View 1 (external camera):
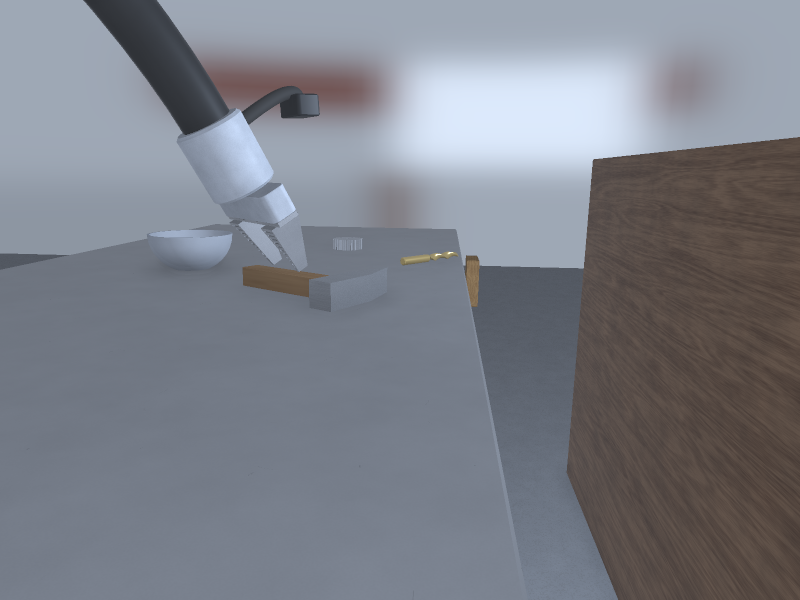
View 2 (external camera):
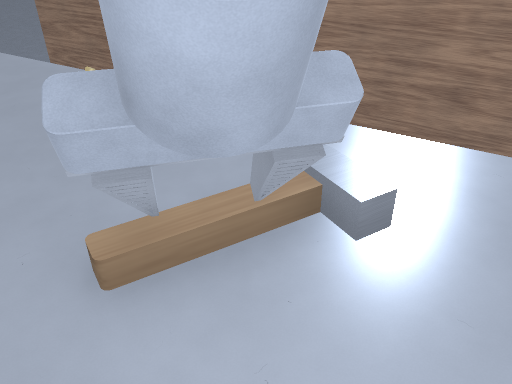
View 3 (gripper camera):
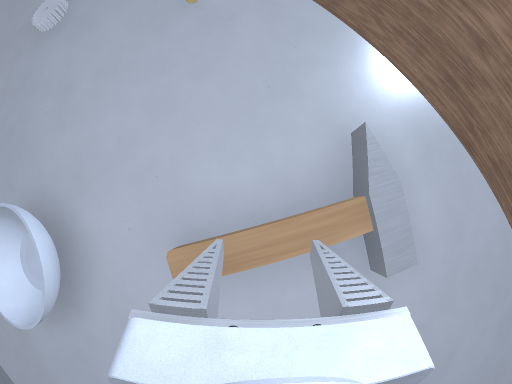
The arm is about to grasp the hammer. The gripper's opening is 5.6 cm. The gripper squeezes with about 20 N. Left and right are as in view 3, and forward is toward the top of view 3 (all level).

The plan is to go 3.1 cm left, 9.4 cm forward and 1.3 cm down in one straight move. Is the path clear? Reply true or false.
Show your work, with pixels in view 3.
Path of the gripper's tip: [267, 247] to [223, 111]
Height above the table: 3.0 cm to 1.7 cm
Nothing is in the way.
Answer: true
